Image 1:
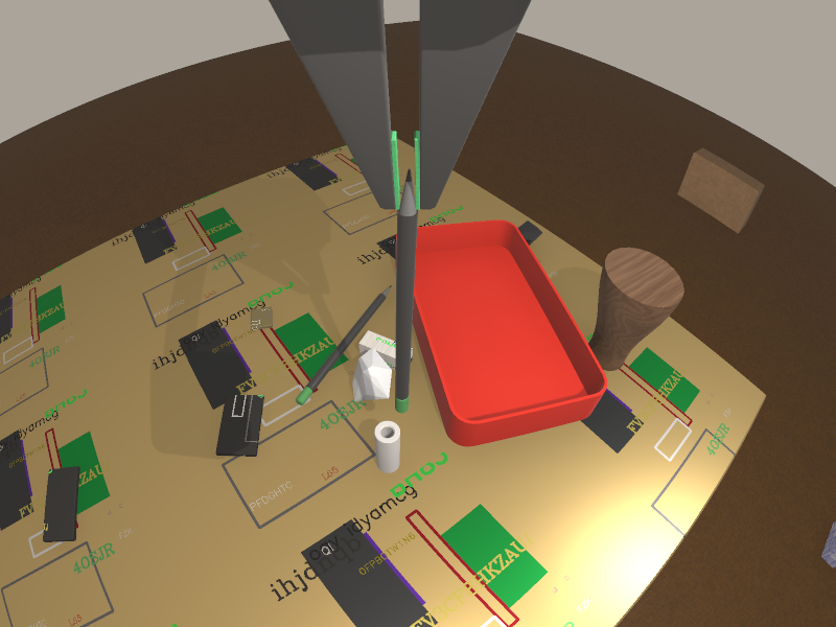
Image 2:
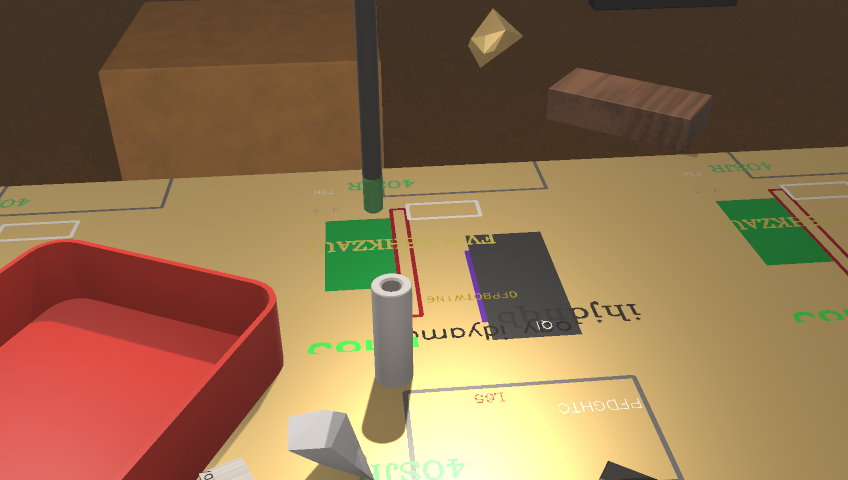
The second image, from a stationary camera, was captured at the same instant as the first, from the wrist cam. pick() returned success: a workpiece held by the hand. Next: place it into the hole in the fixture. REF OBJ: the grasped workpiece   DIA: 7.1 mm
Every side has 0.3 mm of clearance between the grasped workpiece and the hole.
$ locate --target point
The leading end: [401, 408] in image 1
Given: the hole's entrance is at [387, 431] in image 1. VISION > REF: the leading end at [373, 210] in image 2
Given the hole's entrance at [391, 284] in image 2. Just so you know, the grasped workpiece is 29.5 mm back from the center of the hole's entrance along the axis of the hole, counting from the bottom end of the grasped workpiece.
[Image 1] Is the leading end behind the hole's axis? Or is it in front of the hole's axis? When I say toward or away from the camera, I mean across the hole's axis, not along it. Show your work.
Image 1: leading end at [401, 408], hole at [387, 431]
Image 2: leading end at [373, 210], hole at [391, 284]
Let g be the gap along the axis, d the offset away from image 1's camera, and s the offset to the right in image 1
s ≈ 8.2 mm
In image 1 it looks 12.4 mm out along the axis: 0.48 g + 0.88 d - 0.03 s = 12.4
In image 2 it looks 27.6 mm out along the axis: 0.82 g - 0.47 d + 0.33 s = 27.6
Solving: g = 29.4 mm, d = -1.7 mm
Final answer: in front
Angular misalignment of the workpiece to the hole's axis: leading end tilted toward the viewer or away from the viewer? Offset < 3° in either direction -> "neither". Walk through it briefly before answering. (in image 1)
If it were straight, the workpiece would be seen about 31° from end-on
It's seen about 31° from end-on
Its top leans 31 - 31 = 0°
Final answer: neither
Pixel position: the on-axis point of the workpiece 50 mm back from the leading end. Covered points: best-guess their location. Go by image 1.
[403, 351]
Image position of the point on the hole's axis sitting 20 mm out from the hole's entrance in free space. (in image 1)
[386, 414]
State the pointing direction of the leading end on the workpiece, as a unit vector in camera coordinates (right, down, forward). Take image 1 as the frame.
[-0.05, 0.68, 0.73]
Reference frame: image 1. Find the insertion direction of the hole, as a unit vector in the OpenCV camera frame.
[-0.05, 0.68, 0.73]
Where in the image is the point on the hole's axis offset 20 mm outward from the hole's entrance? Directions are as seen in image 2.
[390, 240]
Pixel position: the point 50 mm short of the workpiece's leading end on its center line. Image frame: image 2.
[368, 81]
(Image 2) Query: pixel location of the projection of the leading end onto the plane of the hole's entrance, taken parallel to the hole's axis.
[376, 275]
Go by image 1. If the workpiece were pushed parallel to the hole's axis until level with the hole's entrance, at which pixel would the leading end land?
[401, 434]
